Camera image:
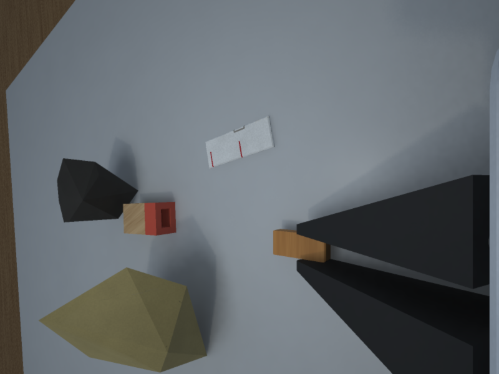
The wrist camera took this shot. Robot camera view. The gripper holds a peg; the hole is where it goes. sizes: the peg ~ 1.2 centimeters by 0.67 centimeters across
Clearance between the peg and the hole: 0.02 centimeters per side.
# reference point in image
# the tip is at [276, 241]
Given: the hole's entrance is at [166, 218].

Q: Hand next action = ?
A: Tilt the peg's tail end 3.0° toward the top of the picture, pivoting on its tip. Move the peg 10.8 mm toward the top of the picture and 2.7 mm nearer to the camera. Then push it straight in.

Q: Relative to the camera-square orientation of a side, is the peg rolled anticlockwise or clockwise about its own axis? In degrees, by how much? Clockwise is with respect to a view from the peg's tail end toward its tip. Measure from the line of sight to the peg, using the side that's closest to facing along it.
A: 11.9° anticlockwise

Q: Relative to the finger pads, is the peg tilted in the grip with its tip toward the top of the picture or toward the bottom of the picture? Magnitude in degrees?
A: 0.1° up
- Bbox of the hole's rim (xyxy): [161, 208, 170, 227]
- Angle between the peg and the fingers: 25.2°
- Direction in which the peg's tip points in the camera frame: [-0.80, 0.00, 0.60]
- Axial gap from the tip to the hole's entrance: 87.0 mm
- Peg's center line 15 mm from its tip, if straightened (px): [302, 243]
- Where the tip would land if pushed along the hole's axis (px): [168, 234]
